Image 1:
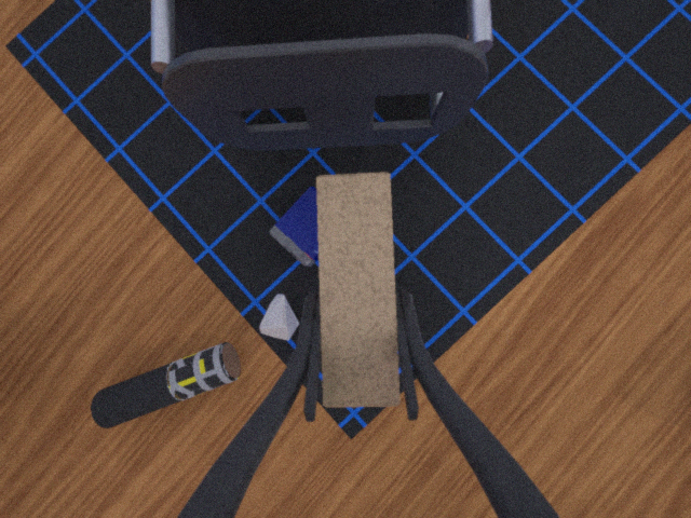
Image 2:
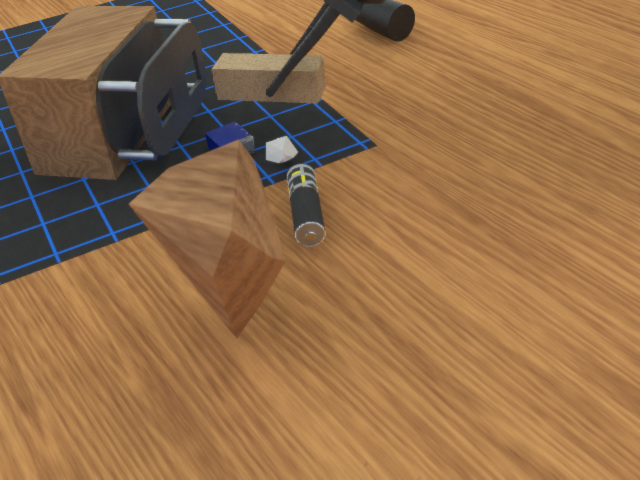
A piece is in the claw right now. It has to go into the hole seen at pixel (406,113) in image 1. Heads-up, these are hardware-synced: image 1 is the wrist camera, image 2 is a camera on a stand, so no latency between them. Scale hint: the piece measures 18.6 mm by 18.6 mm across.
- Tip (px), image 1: (353,183)
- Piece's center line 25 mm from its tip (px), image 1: (357,272)
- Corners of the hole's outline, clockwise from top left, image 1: (375,97), (446,93), (431,126), (373,129)
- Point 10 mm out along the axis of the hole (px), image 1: (407,145)
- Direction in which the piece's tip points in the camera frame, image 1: [-0.03, -1.00, 0.06]
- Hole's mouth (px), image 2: (192,72)
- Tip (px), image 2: (219,76)
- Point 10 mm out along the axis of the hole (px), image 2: (208,73)
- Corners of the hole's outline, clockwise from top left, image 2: (195,49), (201,79), (190,95), (183,64)
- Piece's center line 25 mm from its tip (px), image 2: (262,77)
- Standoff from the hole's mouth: 22.9 mm
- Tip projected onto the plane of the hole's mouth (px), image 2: (180,75)
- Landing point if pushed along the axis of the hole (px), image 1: (350,104)

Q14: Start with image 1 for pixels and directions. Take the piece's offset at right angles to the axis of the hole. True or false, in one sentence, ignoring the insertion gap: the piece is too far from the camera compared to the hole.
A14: False, it is not too far from the camera.

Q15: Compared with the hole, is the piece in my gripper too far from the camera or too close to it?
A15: It's too close to the camera.

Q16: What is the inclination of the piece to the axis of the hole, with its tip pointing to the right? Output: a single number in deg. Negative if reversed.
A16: 0

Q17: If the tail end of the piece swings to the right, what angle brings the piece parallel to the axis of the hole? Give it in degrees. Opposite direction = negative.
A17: 0
